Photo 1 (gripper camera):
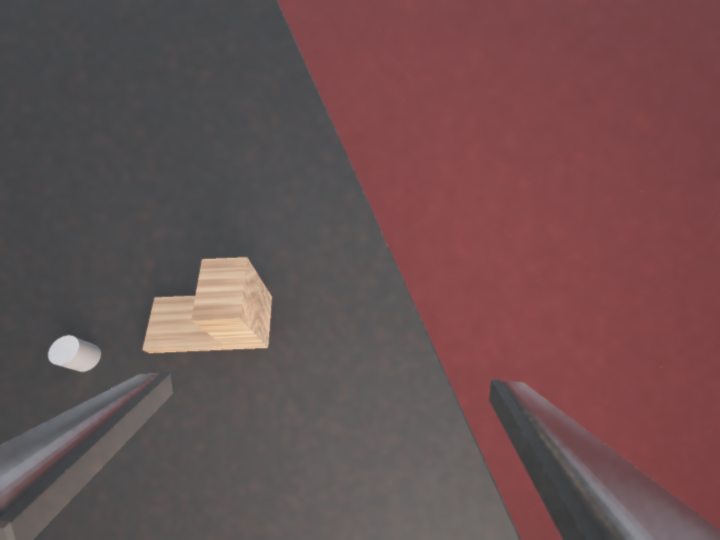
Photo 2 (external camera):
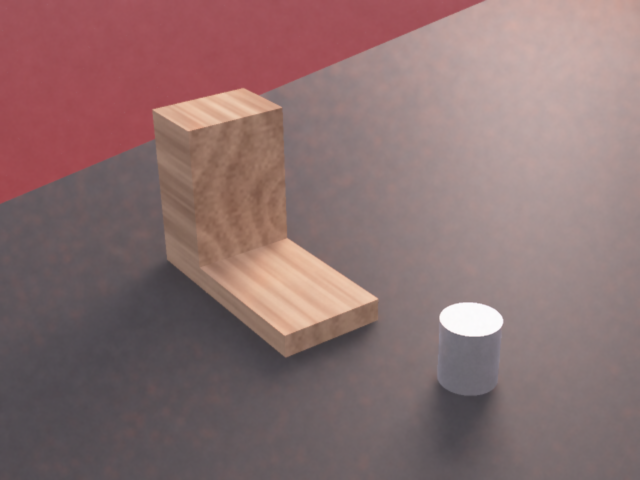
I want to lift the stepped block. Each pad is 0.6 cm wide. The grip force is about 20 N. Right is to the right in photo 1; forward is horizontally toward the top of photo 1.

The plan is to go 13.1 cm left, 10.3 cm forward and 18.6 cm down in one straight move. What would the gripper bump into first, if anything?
The stepped block
